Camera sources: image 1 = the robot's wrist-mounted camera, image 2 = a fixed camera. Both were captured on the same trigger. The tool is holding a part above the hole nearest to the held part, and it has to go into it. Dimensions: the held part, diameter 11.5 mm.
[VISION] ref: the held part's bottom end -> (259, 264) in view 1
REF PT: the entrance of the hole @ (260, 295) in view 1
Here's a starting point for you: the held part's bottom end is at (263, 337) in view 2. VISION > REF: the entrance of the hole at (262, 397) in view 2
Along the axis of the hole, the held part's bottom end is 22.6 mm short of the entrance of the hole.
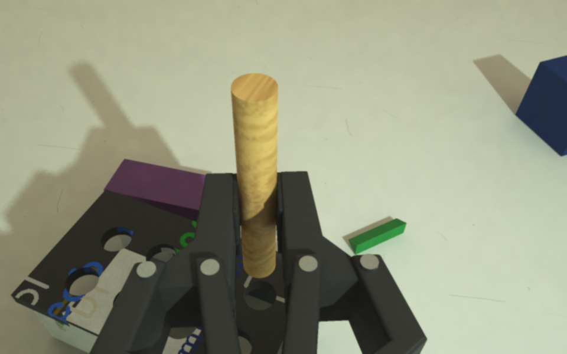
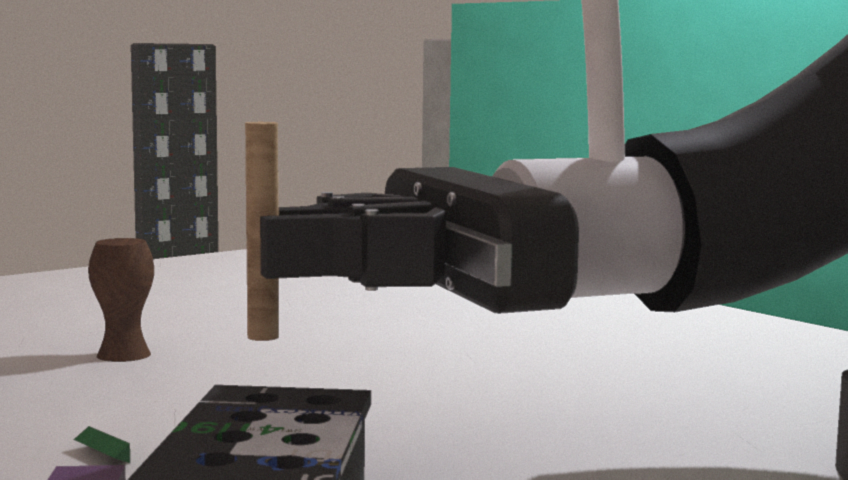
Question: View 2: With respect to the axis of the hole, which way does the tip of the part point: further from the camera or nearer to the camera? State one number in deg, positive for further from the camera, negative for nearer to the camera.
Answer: 0
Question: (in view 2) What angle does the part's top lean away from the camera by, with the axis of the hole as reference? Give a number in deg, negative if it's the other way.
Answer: 0
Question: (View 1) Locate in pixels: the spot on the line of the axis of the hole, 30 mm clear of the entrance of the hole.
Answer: (259, 251)
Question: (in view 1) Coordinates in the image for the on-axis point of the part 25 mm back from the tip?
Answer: (258, 220)
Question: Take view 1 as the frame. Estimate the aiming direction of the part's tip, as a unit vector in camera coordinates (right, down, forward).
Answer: [-0.02, 0.68, 0.73]
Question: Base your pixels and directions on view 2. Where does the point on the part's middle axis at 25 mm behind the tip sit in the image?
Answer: (262, 269)
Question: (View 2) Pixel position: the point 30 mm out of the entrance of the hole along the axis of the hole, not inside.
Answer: (261, 317)
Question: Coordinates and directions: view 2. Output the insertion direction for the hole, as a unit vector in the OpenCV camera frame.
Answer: [-0.01, 0.99, 0.16]
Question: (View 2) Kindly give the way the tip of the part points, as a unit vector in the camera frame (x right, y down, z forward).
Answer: [-0.01, 0.99, 0.16]
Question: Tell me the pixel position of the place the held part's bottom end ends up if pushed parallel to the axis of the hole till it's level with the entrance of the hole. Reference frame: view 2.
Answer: (263, 397)
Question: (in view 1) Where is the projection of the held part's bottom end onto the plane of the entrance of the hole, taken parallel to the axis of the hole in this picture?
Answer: (260, 296)
